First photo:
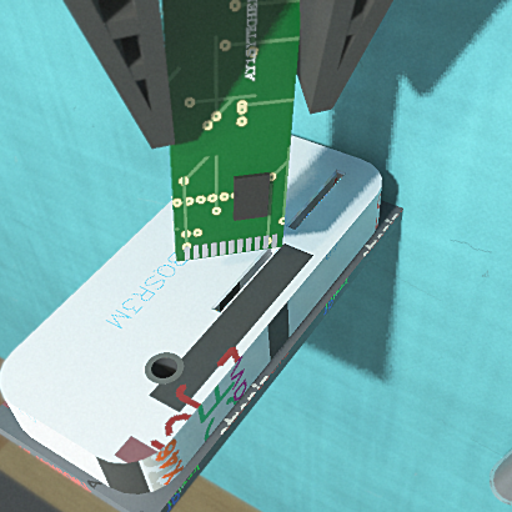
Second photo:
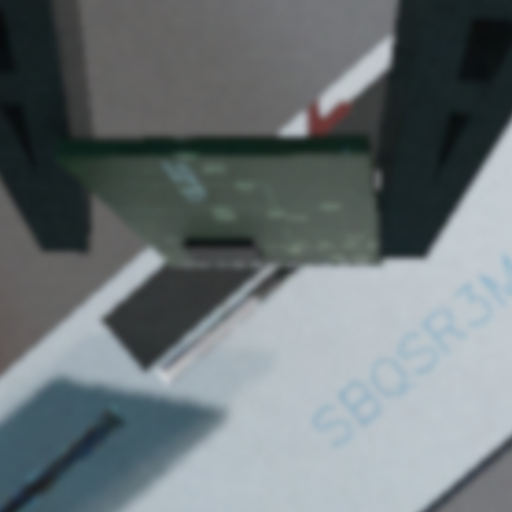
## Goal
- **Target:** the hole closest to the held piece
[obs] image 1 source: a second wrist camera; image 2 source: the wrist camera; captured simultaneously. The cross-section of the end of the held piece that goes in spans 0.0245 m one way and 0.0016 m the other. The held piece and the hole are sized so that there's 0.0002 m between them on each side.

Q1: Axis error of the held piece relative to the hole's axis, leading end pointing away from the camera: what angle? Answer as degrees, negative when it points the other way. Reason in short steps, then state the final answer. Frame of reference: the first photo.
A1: If it were straight, the held piece would be seen about 46° from end-on
It's seen about 51° from end-on
Its tail end leans 51 - 46 = 5° away from the camera, so its leading end points towards the camera
Final answer: -5
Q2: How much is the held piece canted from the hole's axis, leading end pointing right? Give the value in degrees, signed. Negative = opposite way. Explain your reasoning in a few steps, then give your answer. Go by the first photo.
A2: Leading end at [229, 252]
50 mm back along its center line: [232, 29]
If it were straight, that would be at [202, 41]
The difference has a component of 31.0 px right
At about 5.76 px/mm, that's 31.0 / 5.76 = 5.4 mm
Its tail end leans asin(5.4 / 50) = 6° that way, so its leading end points left
Final answer: -6
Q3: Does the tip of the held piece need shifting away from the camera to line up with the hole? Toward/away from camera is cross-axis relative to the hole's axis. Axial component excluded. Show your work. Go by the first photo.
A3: Leading end at [229, 252], hole at [246, 276]
Gap along the axis ≈ 12.3 mm
Pushed straight in, it lands at [234, 289]
Its miss has a component of 12.0 px towards the camera
Scale that way ≈ 3.01 px/mm
Offset = 12.0 / 3.01 = 4.0 mm
Final answer: Yes
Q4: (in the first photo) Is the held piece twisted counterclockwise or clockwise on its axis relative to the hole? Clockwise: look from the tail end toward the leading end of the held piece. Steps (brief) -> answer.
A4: Across its leading end, its midline runs from [176, 260] to [281, 245]
Matched to the hole, that would run from [196, 281] to [259, 225]
So it's rolled about 41° clockwise
Final answer: Clockwise
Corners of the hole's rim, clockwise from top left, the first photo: [271, 243], [277, 246], [220, 310], [213, 307]
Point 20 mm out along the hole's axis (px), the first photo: [240, 212]
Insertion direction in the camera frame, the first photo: [0.08, 0.60, 0.80]
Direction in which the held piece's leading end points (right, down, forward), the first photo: [-0.02, 0.66, 0.75]
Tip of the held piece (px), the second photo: [277, 260]
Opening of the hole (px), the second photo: [241, 308]
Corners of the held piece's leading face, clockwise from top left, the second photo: [172, 253], [384, 252], [383, 267], [171, 267]
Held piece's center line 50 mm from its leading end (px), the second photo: [224, 169]
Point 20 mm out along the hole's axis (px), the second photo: [242, 277]
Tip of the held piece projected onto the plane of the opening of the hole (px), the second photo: [274, 280]
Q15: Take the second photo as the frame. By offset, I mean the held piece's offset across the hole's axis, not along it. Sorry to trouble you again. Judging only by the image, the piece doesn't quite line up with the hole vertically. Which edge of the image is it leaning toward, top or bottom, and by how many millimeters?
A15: Top, 3.3 mm
